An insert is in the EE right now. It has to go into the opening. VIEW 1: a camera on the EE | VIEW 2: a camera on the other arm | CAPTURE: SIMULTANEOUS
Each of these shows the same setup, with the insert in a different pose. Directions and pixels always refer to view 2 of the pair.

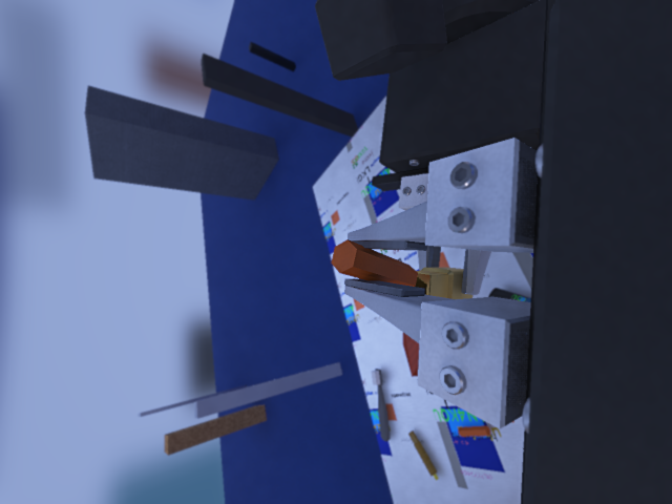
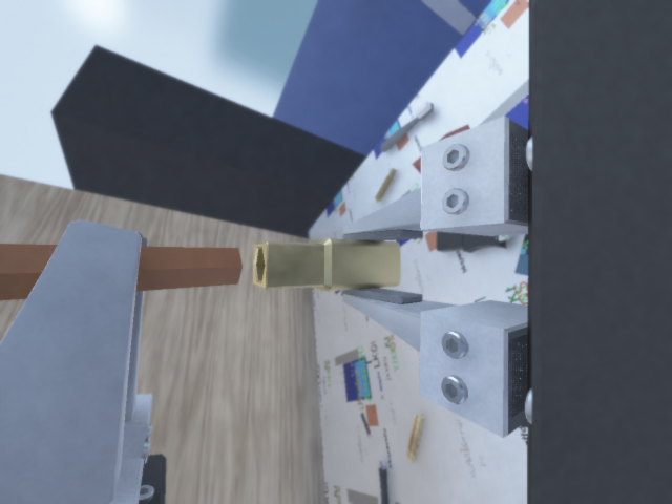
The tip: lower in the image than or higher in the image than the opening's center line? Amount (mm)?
0 mm

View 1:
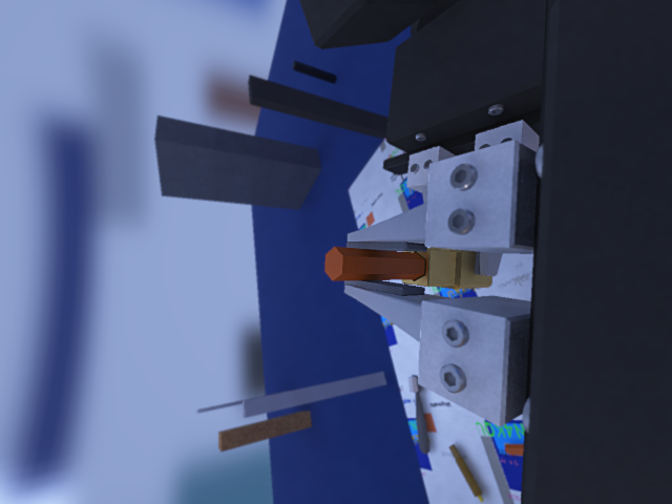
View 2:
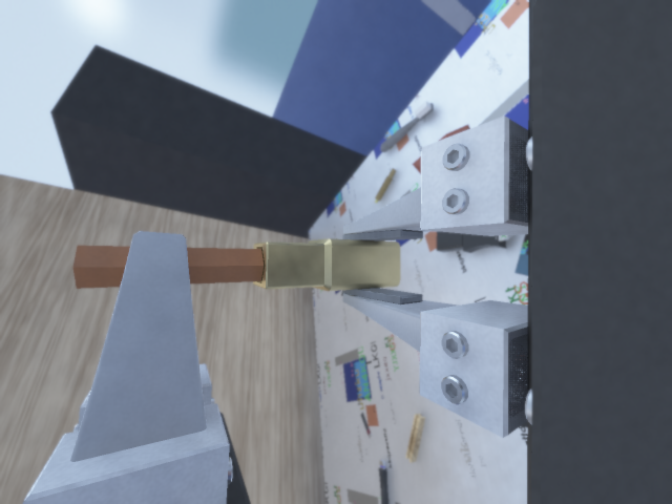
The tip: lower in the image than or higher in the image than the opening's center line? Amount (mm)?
0 mm
